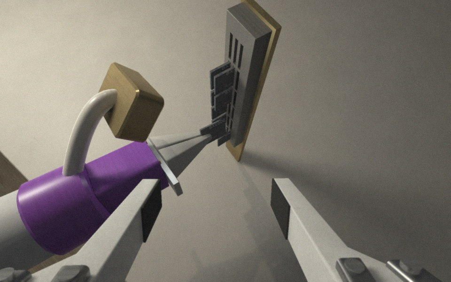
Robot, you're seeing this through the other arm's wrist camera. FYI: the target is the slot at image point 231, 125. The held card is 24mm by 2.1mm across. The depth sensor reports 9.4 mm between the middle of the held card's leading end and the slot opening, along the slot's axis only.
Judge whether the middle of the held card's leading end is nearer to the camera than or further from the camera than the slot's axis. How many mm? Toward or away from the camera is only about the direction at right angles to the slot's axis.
Hard to tell from this view: probably between 23.0 mm nearer and 6.0 mm nearer. I'd look again from closer, or from another side.
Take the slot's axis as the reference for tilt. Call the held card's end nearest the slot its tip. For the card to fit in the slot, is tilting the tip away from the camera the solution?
No
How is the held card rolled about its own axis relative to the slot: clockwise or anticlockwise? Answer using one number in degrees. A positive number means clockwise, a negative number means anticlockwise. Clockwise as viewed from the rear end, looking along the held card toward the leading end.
-22.3
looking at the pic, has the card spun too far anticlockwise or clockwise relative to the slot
anticlockwise
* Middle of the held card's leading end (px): (225, 125)
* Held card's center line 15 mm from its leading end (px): (214, 131)
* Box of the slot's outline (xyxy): [229, 119, 232, 130]
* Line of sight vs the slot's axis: 72.0°
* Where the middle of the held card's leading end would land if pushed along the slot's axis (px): (231, 121)
